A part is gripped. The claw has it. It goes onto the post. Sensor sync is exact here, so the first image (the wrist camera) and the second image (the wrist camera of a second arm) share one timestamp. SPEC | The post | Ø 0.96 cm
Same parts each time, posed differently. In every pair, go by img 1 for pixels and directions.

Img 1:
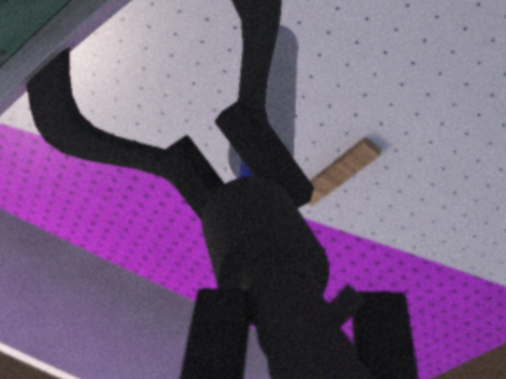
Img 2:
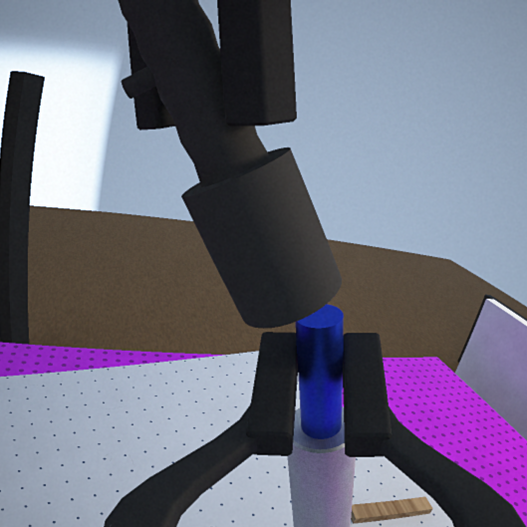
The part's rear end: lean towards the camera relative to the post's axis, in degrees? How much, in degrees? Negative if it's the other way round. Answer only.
13
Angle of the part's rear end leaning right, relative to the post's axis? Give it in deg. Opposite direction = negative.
13
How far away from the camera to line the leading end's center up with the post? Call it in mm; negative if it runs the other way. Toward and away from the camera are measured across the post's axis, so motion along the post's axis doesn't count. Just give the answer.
8
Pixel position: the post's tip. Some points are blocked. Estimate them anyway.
(251, 229)
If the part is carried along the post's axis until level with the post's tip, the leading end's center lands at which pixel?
(251, 200)
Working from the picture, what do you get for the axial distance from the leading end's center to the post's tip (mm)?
7

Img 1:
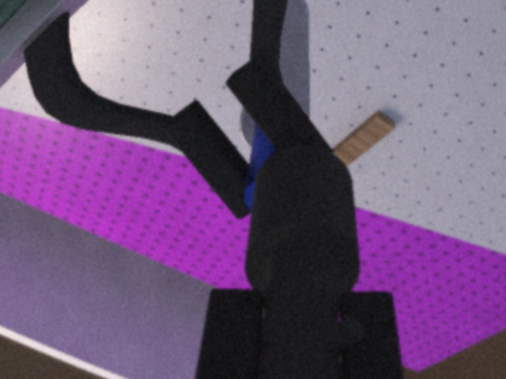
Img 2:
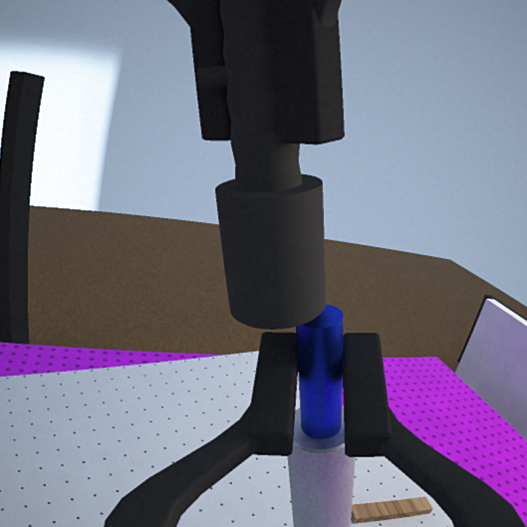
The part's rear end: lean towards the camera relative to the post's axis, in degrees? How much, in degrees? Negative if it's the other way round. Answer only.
0
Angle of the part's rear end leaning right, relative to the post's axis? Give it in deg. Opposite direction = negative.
0
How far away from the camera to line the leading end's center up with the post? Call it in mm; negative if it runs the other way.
4
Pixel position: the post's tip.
(267, 197)
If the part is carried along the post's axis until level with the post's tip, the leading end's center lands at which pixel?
(303, 181)
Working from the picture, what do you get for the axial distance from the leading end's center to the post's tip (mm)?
2

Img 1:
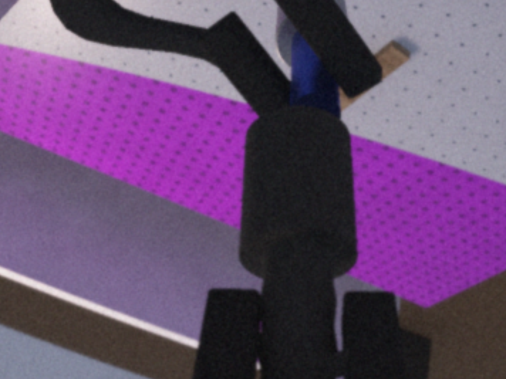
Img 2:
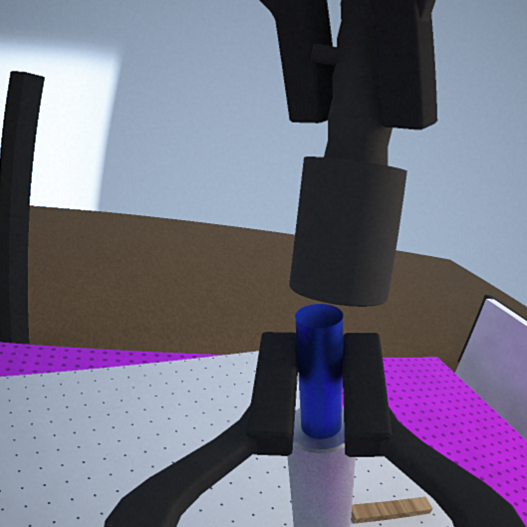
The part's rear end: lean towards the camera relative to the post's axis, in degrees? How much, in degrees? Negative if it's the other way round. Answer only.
-16
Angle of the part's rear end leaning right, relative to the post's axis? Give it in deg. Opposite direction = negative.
0
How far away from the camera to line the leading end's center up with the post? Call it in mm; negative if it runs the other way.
-2
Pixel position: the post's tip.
(315, 114)
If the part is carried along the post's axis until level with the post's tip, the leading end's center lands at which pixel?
(298, 124)
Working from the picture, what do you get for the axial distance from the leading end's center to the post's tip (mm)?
5
